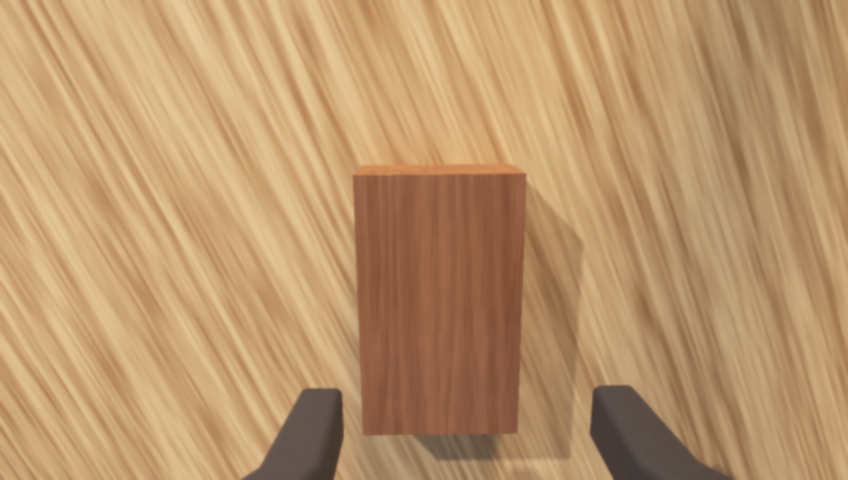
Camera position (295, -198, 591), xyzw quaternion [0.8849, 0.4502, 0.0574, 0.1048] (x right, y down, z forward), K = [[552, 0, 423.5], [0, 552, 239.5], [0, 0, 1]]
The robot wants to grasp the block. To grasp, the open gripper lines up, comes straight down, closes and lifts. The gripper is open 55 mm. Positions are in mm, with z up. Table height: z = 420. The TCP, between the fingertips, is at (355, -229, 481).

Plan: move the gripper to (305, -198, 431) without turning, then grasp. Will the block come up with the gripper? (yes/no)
no

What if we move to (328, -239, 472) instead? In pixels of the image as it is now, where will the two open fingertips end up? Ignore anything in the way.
(240, 331) and (478, 329)

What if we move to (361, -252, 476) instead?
(285, 468) and (515, 466)
